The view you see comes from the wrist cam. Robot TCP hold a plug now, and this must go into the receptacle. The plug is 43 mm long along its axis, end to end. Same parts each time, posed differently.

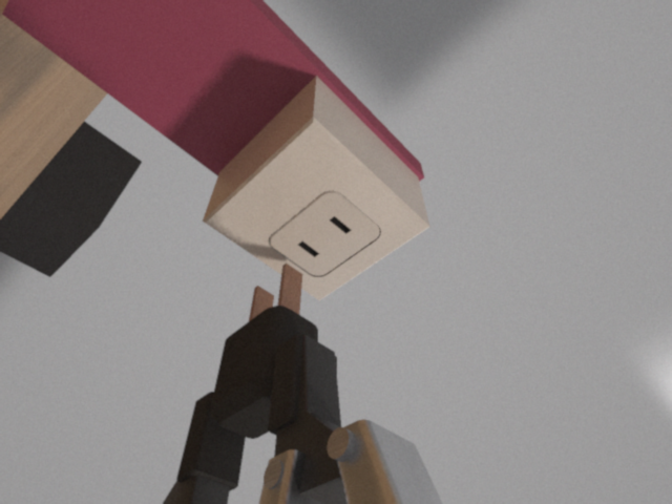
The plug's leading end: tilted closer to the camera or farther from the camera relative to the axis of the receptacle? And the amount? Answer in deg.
0°
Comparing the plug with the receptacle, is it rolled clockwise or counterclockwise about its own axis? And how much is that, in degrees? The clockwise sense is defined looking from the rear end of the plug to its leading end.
1° counterclockwise
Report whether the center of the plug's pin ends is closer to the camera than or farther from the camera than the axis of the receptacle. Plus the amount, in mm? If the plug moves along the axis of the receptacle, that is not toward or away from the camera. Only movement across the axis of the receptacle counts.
13.4 mm farther
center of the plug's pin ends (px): (278, 280)
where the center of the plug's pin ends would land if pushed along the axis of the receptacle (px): (280, 268)
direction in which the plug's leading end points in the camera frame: [0.00, -0.67, 0.75]
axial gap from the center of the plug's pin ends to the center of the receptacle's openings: 5.0 mm

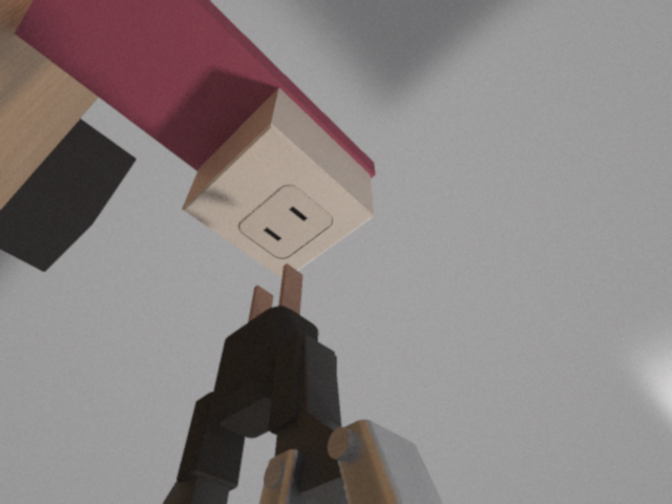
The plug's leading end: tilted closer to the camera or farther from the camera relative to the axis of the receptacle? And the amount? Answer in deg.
0°
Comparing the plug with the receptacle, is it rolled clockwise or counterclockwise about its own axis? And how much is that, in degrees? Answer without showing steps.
0°
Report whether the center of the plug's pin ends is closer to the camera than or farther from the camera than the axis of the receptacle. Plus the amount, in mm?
0.1 mm farther
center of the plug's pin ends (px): (278, 280)
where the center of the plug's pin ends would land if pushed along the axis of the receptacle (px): (285, 224)
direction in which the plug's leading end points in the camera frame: [0.00, -0.67, 0.75]
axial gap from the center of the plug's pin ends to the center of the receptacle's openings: 26.1 mm

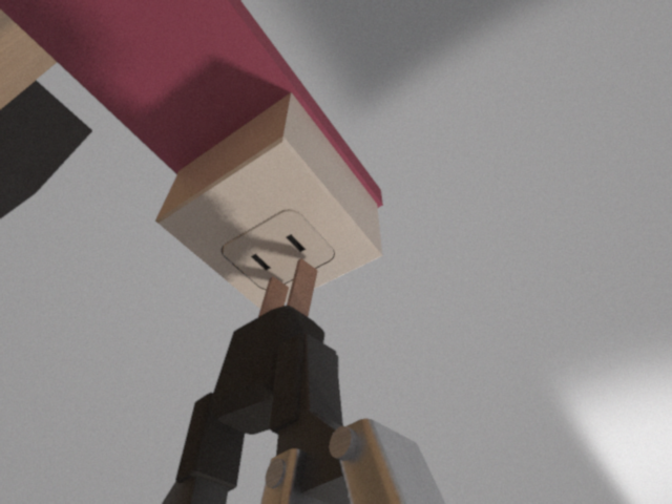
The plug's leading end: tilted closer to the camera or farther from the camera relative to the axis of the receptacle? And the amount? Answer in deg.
6° closer
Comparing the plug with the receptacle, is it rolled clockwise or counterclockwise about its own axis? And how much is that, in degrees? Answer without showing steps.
11° counterclockwise
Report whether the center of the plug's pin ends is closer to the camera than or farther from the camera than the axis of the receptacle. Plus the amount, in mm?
4.8 mm farther
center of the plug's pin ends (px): (293, 273)
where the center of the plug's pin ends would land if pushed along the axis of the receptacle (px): (294, 267)
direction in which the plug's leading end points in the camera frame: [0.13, -0.72, 0.68]
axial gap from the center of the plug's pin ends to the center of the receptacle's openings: 2.6 mm
